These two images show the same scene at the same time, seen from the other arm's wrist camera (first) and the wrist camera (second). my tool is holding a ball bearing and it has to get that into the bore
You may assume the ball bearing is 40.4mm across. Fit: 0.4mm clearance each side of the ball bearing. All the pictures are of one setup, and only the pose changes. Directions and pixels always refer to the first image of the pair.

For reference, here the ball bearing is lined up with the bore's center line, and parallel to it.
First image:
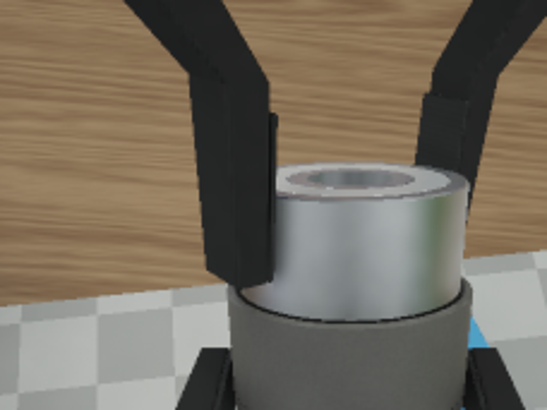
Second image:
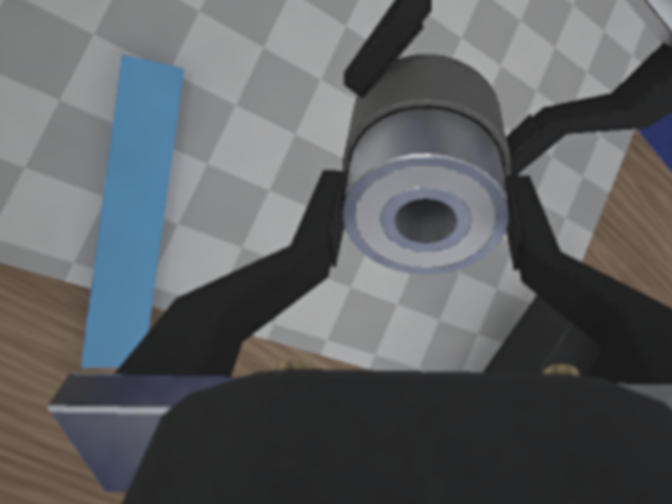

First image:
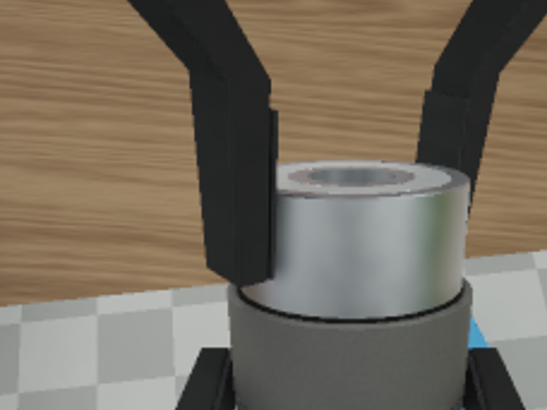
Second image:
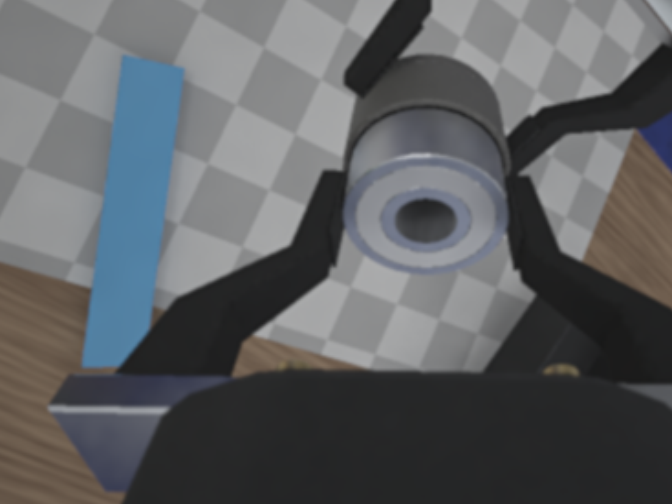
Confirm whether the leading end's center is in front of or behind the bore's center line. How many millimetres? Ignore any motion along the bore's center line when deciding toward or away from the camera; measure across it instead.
In front, 0.2 mm
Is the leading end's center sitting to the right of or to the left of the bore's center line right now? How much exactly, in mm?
Right, 0.2 mm
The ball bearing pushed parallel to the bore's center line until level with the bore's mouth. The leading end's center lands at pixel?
(350, 283)
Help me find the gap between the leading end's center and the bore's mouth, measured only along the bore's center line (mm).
0.6 mm

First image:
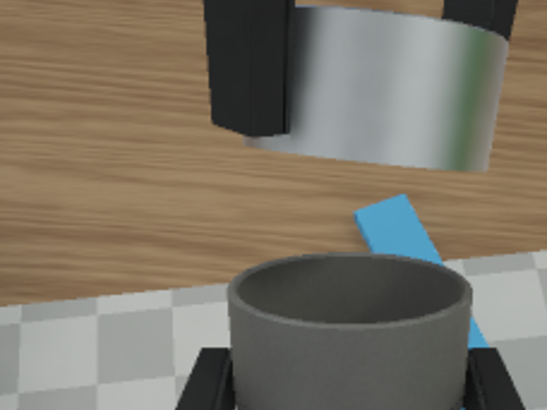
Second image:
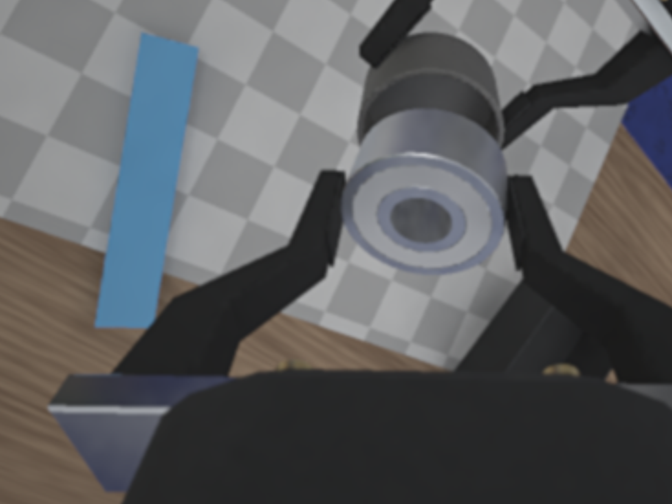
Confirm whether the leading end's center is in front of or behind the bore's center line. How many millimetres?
In front, 2.9 mm
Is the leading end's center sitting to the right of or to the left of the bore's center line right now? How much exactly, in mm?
Right, 2.4 mm
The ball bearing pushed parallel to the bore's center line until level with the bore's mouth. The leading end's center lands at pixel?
(362, 287)
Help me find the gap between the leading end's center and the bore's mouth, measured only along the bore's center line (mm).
22.5 mm
